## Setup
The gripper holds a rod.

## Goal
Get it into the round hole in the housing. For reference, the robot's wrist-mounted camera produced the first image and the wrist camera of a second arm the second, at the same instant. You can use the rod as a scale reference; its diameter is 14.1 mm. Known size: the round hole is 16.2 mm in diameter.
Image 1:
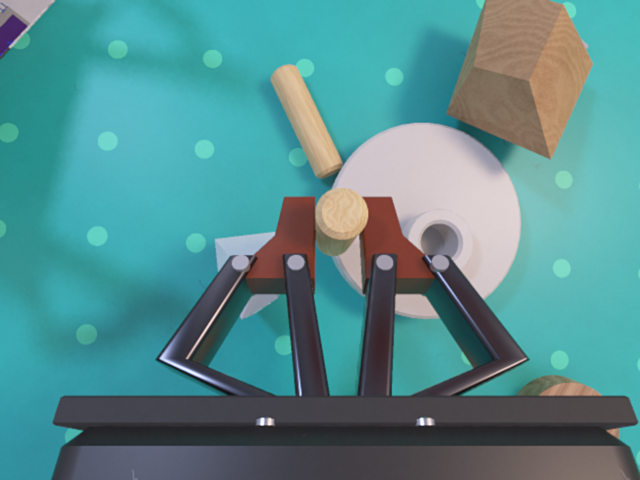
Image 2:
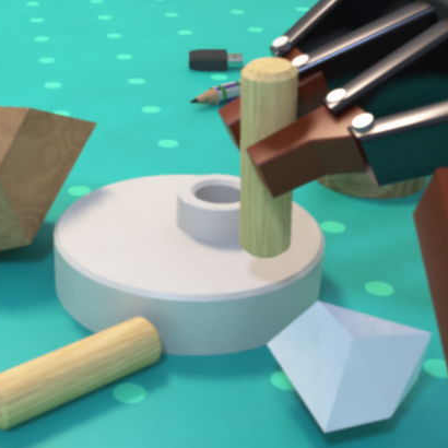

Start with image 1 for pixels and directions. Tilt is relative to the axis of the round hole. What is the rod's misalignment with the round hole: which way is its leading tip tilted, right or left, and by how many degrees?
Right, 3 degrees
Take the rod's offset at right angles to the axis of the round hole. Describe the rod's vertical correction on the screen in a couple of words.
Move it down
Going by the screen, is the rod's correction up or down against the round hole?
The correction is down on the screen.
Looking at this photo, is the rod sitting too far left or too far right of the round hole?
It's sitting too far left.
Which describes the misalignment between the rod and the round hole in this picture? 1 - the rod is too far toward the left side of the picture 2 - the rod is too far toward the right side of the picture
1
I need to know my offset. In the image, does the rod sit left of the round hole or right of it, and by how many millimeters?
Left of it, 45 mm
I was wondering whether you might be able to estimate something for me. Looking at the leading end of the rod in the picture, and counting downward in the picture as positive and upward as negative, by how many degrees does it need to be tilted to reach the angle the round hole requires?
-4°
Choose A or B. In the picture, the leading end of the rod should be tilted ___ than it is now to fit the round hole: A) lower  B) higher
B
